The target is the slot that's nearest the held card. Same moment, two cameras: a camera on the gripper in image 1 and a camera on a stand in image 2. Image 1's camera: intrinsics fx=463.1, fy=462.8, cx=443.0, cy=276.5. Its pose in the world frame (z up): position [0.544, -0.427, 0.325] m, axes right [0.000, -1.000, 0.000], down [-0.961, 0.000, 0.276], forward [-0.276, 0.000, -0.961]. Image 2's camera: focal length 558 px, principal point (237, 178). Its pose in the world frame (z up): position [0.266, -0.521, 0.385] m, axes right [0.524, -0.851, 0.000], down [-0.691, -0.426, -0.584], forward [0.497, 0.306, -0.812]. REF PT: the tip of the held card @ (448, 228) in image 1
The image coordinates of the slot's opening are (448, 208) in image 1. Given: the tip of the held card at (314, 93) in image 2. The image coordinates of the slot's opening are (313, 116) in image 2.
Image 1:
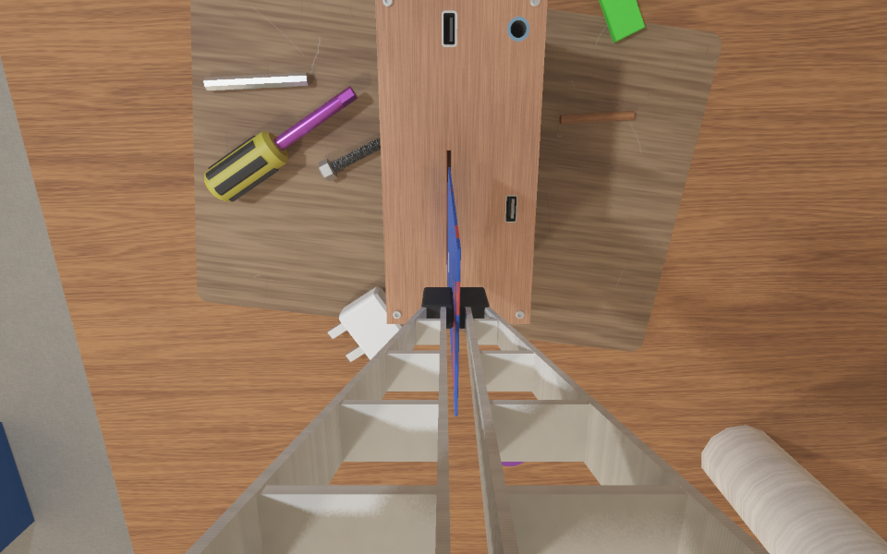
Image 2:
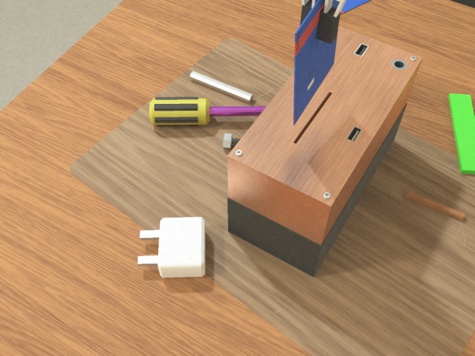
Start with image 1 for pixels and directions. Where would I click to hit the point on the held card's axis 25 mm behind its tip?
(450, 251)
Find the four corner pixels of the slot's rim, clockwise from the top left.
(446, 151), (451, 151), (450, 262), (446, 262)
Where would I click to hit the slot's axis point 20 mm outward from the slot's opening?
(449, 215)
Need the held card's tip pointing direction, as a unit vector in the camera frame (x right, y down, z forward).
[-0.02, -0.45, 0.89]
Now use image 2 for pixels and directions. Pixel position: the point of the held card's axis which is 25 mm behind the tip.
(315, 69)
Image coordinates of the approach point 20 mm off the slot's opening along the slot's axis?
(317, 95)
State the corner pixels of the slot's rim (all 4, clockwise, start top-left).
(329, 91), (332, 92), (296, 143), (293, 141)
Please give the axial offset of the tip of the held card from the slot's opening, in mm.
26.3 mm
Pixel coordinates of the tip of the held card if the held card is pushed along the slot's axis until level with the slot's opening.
(309, 121)
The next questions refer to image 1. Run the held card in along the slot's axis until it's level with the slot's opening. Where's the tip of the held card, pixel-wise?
(448, 219)
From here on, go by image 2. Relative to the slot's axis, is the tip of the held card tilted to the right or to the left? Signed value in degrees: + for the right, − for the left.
3
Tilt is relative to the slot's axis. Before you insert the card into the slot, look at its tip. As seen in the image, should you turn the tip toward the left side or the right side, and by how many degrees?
The left side, 3 degrees
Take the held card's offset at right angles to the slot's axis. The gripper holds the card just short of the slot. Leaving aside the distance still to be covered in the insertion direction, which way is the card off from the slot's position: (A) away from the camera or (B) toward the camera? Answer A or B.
B
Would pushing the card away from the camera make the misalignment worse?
No
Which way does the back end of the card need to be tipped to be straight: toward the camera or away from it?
The back end needs to be tipped away from the camera.
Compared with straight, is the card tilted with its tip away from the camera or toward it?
It's tilted with its tip away from the camera.
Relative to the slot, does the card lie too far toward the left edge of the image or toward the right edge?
It lies too far toward the left edge.
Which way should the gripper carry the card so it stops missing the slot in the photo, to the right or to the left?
It should carry it to the right.
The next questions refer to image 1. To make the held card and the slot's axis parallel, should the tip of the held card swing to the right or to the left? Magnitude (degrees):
right, 1°
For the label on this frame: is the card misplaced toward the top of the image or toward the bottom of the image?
Bottom
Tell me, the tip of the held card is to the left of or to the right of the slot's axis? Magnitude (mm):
left, 0.3 mm
